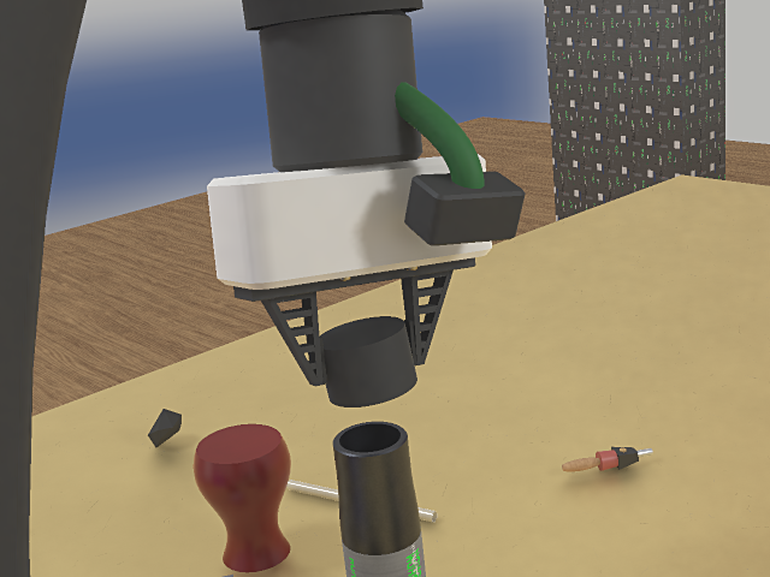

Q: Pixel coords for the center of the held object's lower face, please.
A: (373, 388)
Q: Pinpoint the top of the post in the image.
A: (369, 437)
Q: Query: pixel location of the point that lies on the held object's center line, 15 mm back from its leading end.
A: (366, 359)
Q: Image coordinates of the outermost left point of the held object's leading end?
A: (329, 398)
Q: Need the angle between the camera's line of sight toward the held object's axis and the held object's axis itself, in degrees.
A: 70
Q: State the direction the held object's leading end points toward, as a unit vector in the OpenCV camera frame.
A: [0.22, 0.94, 0.25]
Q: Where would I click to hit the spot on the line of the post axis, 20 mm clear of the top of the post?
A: (365, 400)
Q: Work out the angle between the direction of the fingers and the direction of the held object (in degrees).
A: 11
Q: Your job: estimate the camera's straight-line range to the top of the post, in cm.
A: 53.4 cm
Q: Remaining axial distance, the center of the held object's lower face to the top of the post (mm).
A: 31 mm
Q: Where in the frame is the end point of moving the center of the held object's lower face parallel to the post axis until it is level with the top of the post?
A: (380, 447)
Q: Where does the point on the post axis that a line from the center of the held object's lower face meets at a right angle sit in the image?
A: (363, 379)
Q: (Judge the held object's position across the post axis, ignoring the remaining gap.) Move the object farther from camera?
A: Yes
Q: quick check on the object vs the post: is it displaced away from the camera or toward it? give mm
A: toward the camera, 12 mm
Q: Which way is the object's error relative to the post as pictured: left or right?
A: Right
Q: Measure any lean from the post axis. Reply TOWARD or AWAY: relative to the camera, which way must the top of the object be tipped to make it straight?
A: TOWARD
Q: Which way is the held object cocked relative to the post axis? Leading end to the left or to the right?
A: Right
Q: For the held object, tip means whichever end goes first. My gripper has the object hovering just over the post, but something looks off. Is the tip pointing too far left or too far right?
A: Too far right.
